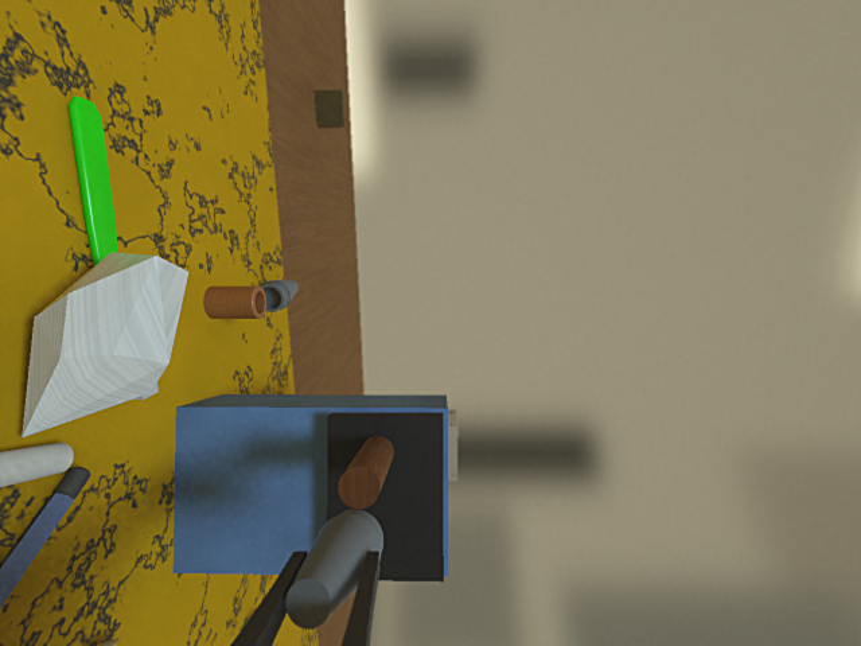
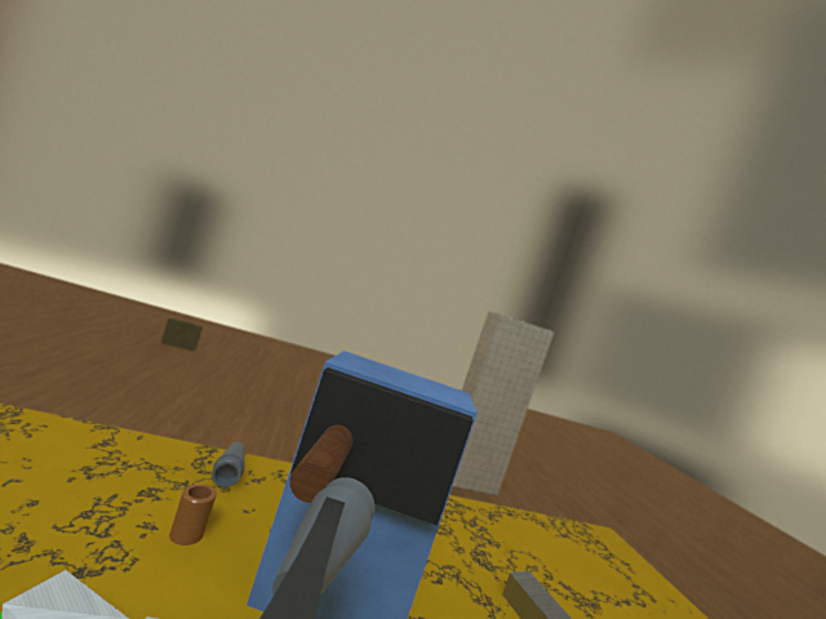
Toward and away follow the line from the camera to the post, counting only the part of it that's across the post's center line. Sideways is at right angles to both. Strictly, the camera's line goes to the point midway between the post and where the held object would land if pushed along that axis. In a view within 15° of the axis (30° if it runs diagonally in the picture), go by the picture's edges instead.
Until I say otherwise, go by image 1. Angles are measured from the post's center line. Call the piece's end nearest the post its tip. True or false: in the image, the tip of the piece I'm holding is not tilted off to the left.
True
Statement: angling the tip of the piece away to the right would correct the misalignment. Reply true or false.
false
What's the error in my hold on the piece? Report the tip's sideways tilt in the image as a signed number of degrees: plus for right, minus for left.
6.7°
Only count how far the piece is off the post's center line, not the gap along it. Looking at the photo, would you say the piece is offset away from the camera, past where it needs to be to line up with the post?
Yes
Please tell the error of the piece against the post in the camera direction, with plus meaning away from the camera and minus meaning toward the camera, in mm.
+15 mm
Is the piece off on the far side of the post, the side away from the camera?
Yes
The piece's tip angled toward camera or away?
away
